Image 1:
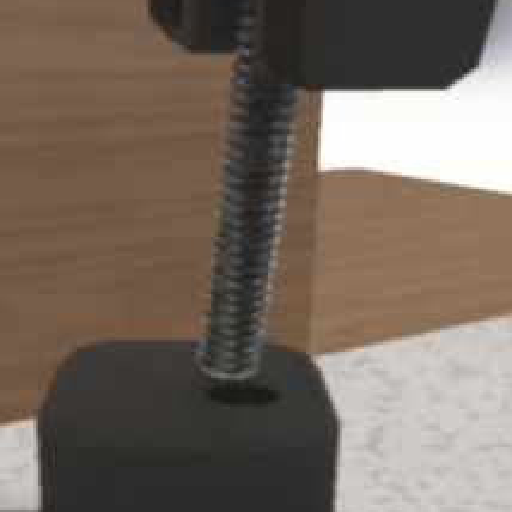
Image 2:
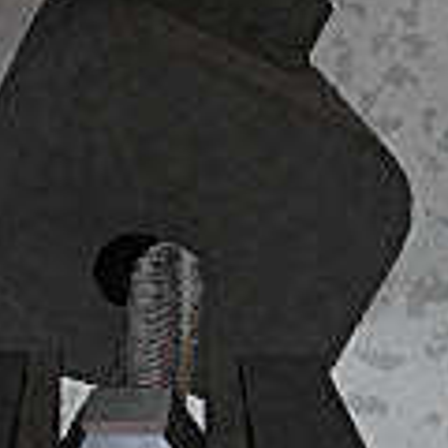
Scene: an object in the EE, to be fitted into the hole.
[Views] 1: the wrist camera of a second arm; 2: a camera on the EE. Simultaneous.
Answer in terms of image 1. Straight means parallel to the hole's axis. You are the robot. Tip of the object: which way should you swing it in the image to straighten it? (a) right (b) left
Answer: a
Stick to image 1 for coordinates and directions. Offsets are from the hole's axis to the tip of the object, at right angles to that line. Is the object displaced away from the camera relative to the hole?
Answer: Yes
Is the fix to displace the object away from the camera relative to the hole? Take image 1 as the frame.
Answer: No
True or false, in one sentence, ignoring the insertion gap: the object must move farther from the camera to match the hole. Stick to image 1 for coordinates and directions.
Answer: False, it must not move farther from the camera.
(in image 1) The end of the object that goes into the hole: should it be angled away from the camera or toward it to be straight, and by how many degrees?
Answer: Toward the camera, 10°
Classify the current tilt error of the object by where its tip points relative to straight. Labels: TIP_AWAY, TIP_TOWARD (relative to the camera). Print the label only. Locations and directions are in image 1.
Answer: TIP_AWAY
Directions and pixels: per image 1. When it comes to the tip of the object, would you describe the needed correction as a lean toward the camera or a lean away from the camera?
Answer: Toward
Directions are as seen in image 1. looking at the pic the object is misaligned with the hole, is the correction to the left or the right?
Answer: to the right
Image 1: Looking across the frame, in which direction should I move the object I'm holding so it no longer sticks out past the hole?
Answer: To the right.
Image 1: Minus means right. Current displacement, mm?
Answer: 1.6 mm
